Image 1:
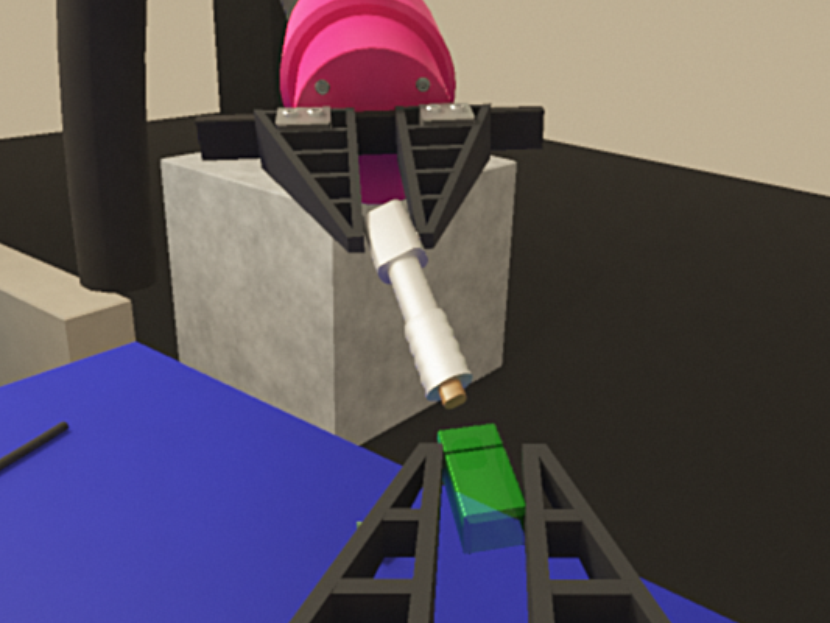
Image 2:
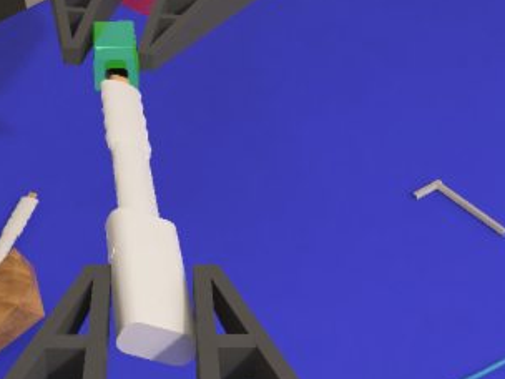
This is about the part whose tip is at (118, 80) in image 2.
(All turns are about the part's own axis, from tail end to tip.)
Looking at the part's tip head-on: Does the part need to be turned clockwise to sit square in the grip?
Yes
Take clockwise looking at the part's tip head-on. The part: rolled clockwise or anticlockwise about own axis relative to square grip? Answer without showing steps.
Anticlockwise
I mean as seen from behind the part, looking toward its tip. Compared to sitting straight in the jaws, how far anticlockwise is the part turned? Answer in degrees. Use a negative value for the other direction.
-24
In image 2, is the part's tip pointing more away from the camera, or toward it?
Away
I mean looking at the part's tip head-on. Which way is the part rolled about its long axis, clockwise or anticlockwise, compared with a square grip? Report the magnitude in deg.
Anticlockwise, 24°
